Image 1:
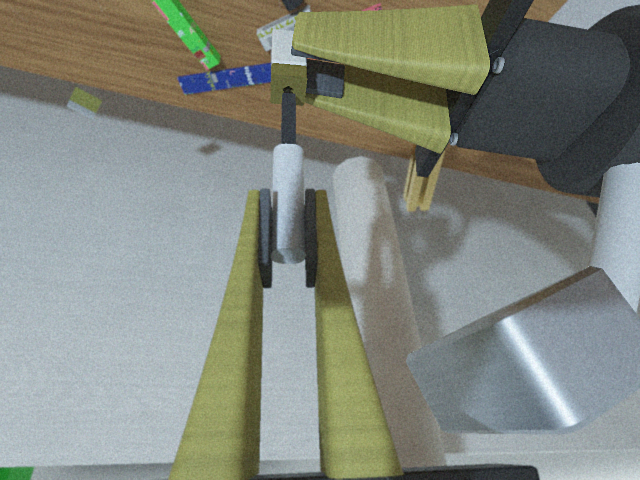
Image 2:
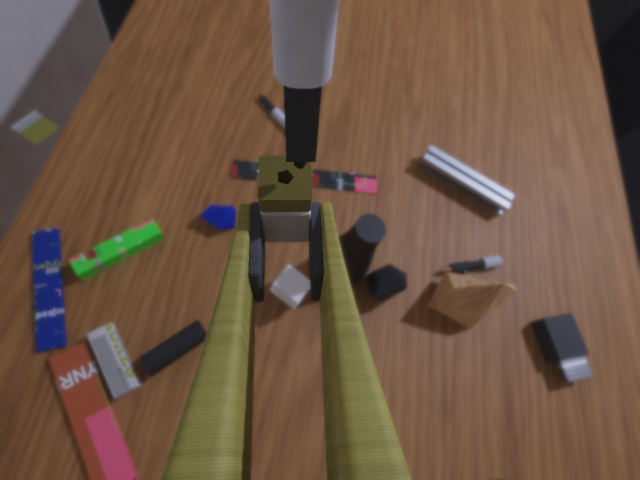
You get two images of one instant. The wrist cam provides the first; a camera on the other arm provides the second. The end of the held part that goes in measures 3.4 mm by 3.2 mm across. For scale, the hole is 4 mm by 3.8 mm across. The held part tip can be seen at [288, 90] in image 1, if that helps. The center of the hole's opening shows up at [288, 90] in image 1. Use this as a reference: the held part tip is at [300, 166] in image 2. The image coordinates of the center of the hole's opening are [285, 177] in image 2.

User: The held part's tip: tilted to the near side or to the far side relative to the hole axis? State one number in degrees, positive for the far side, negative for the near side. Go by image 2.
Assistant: 0

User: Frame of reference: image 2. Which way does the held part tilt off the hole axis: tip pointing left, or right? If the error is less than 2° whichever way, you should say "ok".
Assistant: ok

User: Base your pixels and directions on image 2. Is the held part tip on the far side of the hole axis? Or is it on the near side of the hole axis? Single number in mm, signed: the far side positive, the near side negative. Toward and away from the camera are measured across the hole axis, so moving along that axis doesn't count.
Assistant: 0
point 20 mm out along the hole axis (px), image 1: [288, 134]
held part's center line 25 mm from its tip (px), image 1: [288, 149]
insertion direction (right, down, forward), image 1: [-0.04, -0.88, 0.48]
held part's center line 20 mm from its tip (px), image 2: [301, 100]
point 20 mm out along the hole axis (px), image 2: [282, 116]
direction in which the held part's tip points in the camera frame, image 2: [-0.06, 0.40, 0.91]
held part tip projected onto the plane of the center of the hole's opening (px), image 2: [300, 176]
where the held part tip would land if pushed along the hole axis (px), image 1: [288, 82]
